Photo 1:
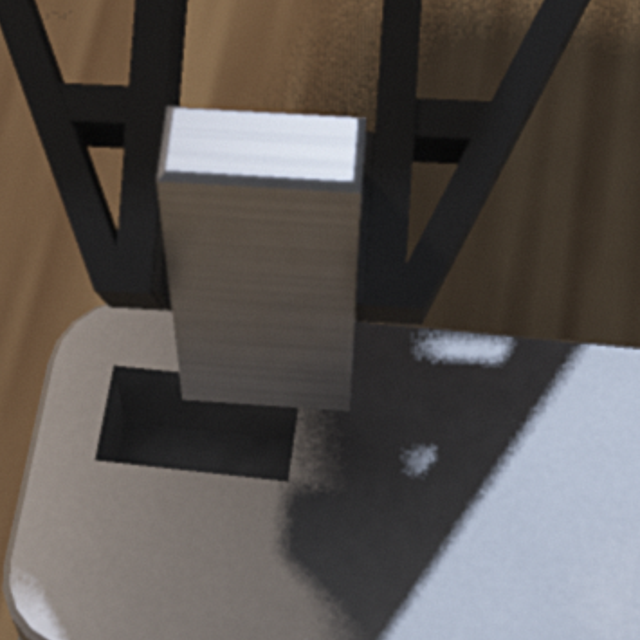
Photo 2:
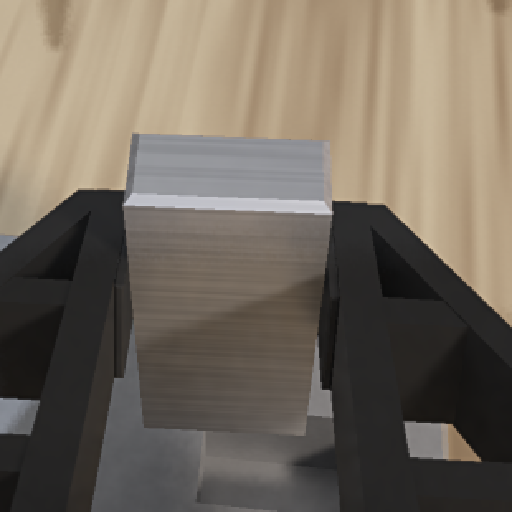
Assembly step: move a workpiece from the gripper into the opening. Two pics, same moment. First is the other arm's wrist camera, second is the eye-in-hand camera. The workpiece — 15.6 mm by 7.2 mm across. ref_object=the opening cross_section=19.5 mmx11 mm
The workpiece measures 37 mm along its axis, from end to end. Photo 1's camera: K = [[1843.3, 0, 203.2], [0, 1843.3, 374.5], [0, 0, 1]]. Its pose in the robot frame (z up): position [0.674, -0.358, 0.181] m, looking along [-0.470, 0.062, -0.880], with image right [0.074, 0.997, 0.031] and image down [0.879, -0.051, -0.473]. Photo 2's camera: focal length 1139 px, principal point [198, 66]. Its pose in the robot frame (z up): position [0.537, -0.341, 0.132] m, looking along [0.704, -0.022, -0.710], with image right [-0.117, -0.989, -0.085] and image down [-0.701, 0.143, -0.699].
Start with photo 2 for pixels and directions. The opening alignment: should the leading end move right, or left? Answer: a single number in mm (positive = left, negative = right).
-7.4
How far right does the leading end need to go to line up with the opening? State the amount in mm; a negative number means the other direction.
7.4
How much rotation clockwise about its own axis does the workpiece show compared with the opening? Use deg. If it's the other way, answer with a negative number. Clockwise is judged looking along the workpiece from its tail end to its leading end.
-3
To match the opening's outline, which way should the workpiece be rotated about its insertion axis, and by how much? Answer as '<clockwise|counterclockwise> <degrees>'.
clockwise 3
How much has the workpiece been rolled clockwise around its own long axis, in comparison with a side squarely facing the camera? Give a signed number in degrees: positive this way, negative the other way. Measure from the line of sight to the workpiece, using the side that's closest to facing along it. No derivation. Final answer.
1
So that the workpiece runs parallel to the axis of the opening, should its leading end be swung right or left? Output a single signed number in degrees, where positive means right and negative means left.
-1
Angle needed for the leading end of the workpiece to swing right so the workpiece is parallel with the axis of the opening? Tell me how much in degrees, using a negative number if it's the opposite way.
-1
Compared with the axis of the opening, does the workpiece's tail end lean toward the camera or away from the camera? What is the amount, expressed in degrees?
0°
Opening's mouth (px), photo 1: [199, 422]
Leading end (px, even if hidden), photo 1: [268, 375]
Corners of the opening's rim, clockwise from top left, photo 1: [113, 365], [302, 384], [288, 482], [94, 460]
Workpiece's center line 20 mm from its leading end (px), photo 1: [265, 261]
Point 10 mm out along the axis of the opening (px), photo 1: [192, 374]
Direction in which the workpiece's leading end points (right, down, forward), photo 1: [0.04, 0.48, 0.87]
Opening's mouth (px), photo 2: [292, 461]
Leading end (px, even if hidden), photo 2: [225, 401]
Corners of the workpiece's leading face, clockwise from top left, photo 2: [156, 371], [297, 378], [297, 432], [151, 425]
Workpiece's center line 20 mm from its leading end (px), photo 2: [227, 289]
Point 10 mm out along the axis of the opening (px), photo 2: [298, 417]
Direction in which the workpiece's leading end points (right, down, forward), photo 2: [0.01, 0.70, 0.72]
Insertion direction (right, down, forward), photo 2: [0.00, 0.69, 0.72]
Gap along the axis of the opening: 11.6 mm
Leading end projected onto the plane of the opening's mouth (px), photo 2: [222, 453]
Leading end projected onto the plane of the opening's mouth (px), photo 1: [272, 431]
